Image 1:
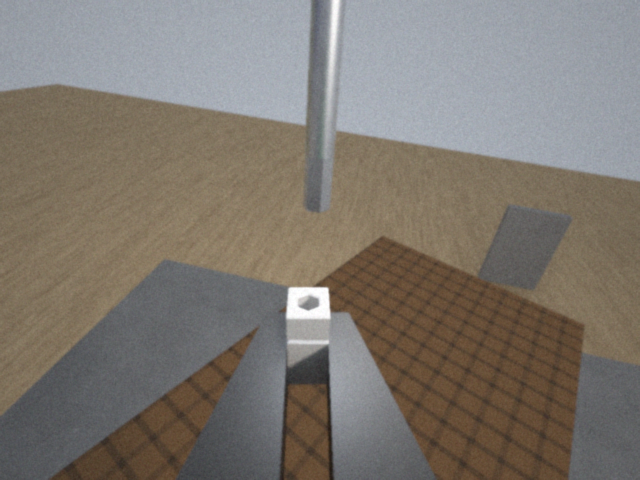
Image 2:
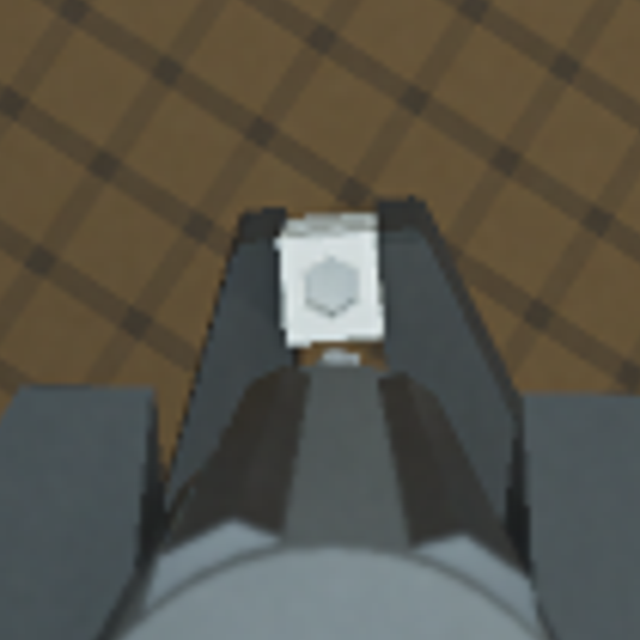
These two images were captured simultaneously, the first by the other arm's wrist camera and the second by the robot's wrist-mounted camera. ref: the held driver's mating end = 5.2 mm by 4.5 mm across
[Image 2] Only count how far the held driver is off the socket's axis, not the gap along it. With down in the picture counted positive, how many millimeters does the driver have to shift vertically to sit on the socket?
-4.6 mm
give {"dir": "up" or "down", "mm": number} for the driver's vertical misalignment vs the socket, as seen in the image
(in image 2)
{"dir": "down", "mm": 4.6}
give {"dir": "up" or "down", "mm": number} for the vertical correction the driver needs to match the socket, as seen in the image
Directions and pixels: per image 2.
{"dir": "up", "mm": 4.6}
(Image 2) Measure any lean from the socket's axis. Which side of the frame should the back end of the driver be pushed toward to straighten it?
Left
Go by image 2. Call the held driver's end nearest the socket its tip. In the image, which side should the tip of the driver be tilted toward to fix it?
Right
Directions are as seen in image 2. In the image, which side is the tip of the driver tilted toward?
Left
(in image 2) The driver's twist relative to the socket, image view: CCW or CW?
CCW
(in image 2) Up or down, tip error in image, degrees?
Down 5°
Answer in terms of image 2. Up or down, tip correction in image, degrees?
Up 5°
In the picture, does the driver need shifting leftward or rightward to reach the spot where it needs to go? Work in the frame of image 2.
It needs shifting leftward.
